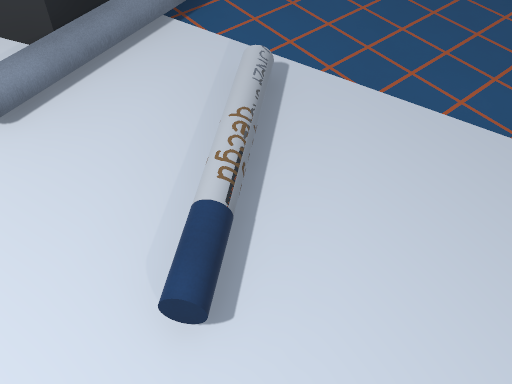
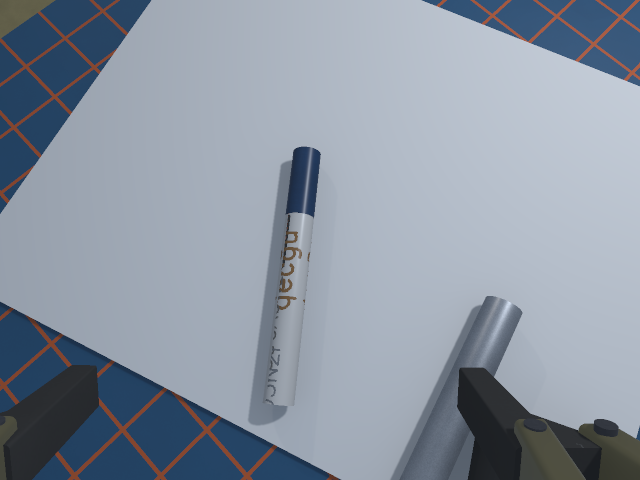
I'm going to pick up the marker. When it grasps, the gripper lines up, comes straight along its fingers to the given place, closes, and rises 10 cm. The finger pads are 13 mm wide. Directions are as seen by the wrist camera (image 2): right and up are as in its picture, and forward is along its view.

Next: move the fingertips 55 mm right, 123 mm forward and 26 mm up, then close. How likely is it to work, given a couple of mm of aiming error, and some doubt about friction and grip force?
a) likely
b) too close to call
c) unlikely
c

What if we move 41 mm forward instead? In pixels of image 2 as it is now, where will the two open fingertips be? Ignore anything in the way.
(148, 352) and (426, 354)

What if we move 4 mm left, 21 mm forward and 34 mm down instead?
(115, 468) and (427, 469)
